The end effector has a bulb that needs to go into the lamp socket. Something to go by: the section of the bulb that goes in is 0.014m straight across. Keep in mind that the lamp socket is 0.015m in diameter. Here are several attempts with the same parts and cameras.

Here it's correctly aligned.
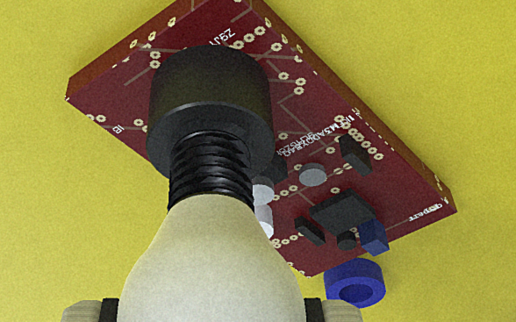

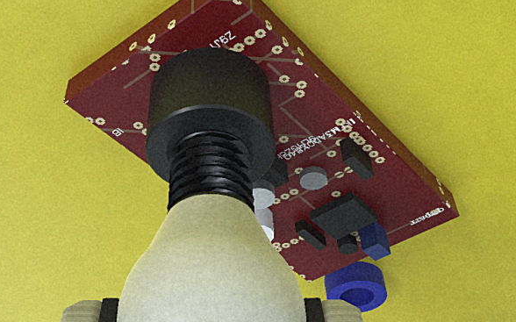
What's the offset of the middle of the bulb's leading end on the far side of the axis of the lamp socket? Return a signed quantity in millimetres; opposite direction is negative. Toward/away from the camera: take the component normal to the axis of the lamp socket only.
0
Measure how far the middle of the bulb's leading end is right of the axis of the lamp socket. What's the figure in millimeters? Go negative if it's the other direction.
0
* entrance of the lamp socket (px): (210, 153)
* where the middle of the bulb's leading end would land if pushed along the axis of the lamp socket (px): (210, 154)

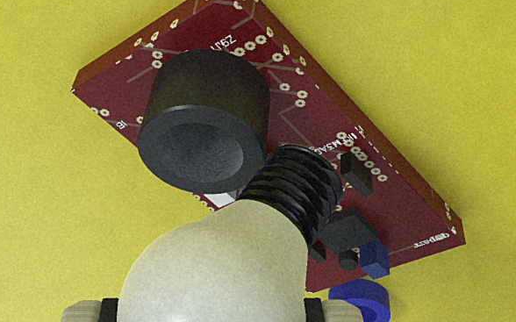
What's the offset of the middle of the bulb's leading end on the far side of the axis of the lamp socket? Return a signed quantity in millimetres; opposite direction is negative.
-1
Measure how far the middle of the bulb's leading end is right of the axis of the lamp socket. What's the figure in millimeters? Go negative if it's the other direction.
18
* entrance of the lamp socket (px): (200, 153)
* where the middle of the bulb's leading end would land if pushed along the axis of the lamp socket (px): (306, 162)

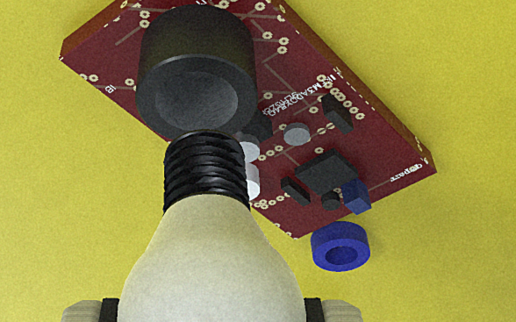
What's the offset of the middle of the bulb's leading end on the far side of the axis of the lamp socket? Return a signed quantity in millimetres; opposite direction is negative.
2
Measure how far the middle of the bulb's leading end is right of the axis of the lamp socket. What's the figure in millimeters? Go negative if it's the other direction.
1
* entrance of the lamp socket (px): (196, 102)
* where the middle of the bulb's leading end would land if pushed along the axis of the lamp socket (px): (204, 109)

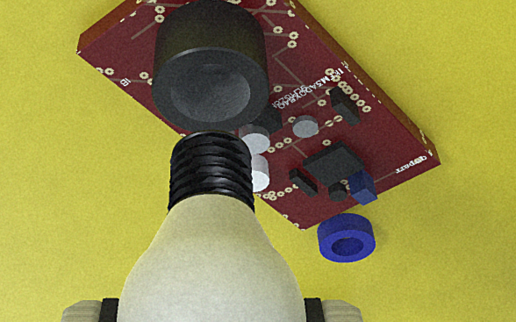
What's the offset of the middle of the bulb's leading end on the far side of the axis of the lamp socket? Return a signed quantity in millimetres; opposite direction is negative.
0
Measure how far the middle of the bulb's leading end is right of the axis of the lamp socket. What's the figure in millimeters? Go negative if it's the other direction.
0
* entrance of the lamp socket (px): (210, 94)
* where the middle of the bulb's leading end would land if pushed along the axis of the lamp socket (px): (210, 93)

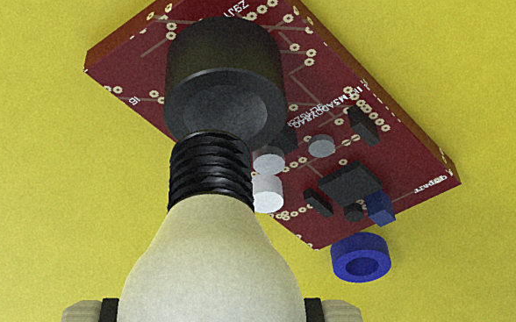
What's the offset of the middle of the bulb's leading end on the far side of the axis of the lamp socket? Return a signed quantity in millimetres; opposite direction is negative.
1
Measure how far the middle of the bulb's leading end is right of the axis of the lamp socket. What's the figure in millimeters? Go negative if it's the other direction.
-3
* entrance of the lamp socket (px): (225, 116)
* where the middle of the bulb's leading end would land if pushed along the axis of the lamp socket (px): (210, 120)

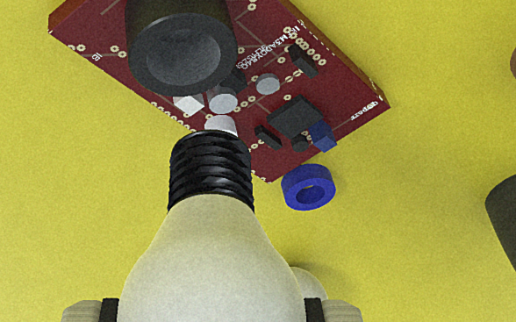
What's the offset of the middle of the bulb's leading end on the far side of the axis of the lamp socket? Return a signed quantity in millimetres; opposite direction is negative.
-1
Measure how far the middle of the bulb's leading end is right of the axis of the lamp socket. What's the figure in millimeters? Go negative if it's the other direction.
2
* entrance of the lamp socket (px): (183, 58)
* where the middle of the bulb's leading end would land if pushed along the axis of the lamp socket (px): (191, 52)

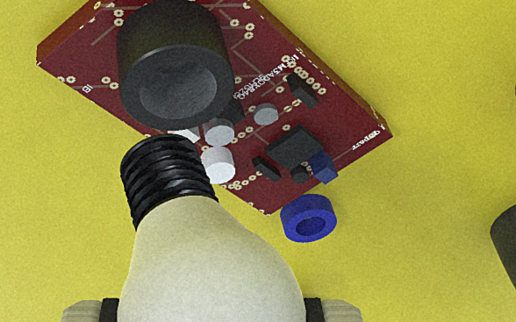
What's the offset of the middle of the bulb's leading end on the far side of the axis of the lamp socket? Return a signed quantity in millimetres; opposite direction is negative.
-2
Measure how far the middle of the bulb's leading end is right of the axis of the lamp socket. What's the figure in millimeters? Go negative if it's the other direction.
-5
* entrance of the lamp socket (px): (178, 91)
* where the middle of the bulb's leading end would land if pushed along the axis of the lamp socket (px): (149, 88)
